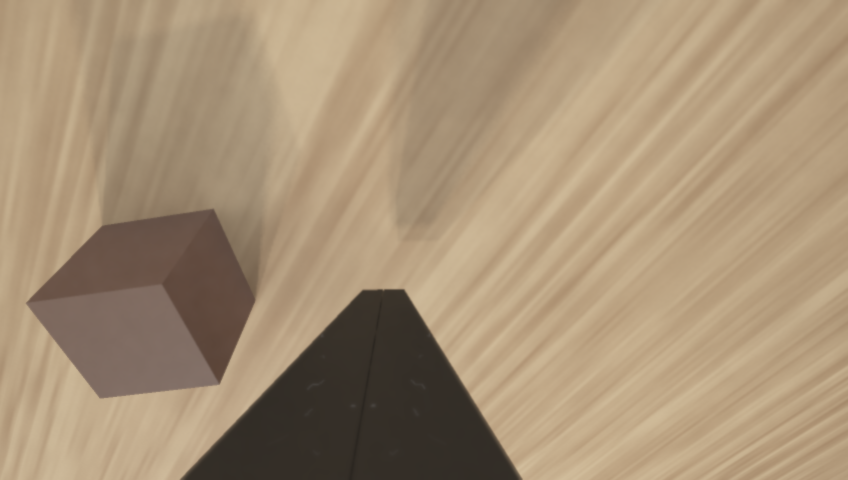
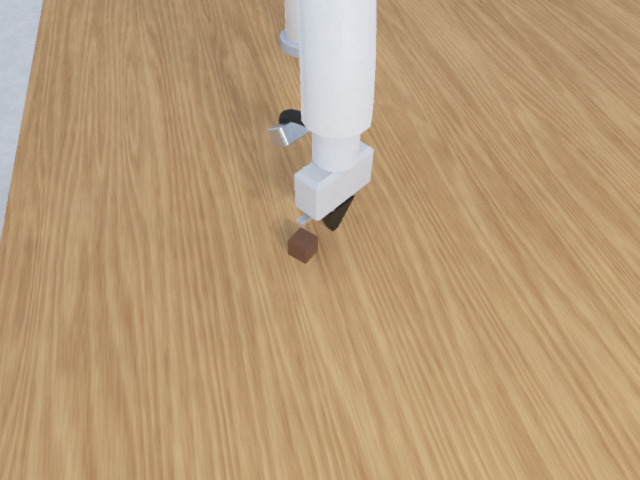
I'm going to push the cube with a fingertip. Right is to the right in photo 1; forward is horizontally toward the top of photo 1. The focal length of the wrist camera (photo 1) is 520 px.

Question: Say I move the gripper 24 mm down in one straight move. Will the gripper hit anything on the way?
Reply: Yes.

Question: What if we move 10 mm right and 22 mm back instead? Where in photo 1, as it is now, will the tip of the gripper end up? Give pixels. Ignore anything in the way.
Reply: (430, 377)
